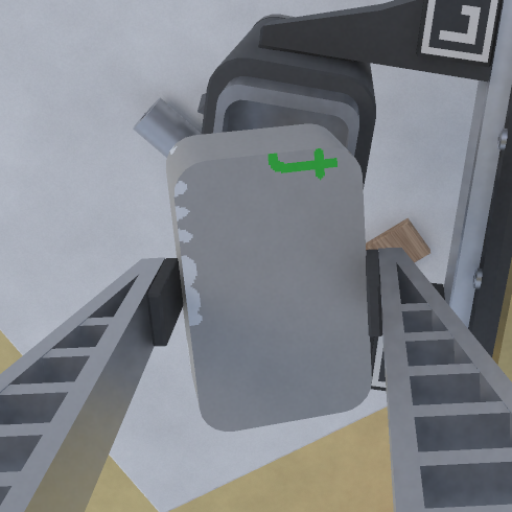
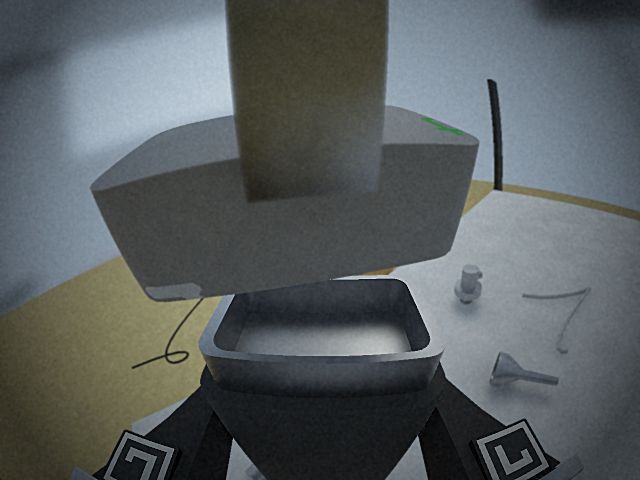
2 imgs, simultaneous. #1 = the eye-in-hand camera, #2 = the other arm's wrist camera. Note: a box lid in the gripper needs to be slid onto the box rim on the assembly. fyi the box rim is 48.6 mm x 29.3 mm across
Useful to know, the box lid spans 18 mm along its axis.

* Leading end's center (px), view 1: (262, 259)
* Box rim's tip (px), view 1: (274, 207)
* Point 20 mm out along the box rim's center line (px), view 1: (267, 235)
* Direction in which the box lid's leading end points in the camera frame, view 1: [-0.28, -0.35, 0.89]
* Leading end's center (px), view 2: (292, 220)
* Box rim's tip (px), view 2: (321, 311)
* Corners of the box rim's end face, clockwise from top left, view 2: (235, 275), (411, 273), (452, 353), (191, 352)
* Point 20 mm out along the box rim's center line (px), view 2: (318, 223)
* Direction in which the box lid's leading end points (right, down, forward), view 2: [0.03, 0.80, 0.61]
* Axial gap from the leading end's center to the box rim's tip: 20.5 mm
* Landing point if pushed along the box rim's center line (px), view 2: (299, 310)
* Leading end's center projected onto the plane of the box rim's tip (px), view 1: (270, 228)
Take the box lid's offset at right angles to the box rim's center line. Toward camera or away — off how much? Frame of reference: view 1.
4.7 mm away from the camera.
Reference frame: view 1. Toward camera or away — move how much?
4.7 mm toward the camera.
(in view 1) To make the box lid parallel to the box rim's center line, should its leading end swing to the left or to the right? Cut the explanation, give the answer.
Right
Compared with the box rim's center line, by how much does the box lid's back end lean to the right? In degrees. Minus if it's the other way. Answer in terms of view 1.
14
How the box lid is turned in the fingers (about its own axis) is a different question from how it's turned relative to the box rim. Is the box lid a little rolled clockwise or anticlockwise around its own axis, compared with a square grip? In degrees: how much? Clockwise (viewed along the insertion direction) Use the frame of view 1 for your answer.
0 degrees
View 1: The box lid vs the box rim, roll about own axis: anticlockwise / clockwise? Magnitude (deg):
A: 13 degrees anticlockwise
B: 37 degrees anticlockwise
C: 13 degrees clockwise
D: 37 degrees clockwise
A
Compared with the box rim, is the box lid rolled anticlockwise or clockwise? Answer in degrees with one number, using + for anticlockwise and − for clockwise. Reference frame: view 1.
13
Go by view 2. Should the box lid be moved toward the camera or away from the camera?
toward the camera
